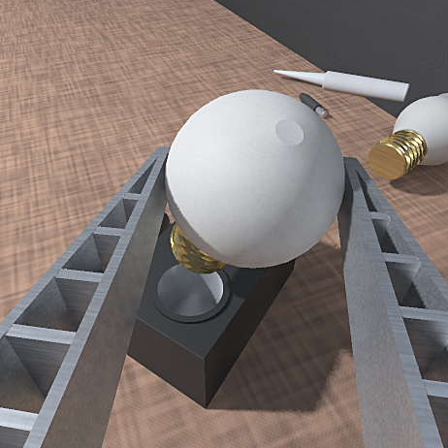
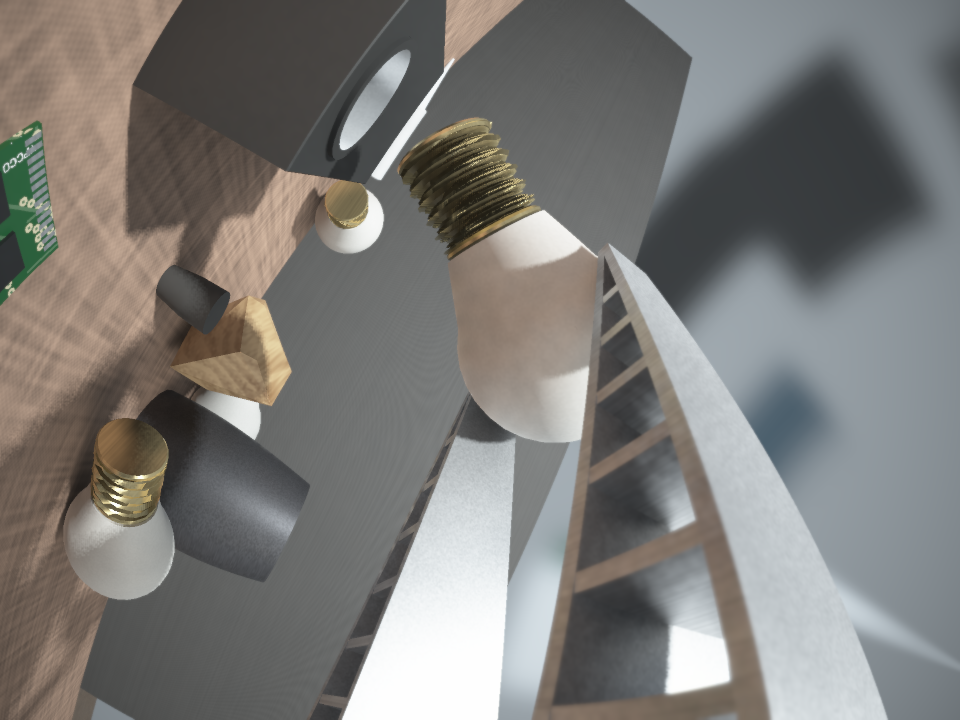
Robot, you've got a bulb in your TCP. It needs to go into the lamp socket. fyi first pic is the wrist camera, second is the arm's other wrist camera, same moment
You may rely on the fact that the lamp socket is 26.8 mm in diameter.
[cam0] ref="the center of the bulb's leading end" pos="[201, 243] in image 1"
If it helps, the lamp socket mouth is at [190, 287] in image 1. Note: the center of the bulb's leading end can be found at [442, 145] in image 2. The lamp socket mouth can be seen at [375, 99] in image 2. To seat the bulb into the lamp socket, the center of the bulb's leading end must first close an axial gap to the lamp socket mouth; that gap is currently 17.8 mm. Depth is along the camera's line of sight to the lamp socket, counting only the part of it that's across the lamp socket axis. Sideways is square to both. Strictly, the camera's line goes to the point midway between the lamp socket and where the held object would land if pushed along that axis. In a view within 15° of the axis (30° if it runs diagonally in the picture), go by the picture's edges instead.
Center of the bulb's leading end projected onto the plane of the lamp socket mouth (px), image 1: [202, 272]
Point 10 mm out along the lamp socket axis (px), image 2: [412, 122]
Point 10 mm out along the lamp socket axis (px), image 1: [189, 271]
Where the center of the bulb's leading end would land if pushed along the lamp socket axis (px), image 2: [381, 107]

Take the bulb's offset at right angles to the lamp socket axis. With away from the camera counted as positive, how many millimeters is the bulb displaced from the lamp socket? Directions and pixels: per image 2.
9 mm

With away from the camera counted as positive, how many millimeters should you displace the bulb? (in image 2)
-9 mm
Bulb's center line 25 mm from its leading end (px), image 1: [219, 220]
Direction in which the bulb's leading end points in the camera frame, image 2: [-0.49, -0.86, -0.16]

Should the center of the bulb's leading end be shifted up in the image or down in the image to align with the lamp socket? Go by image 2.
Up
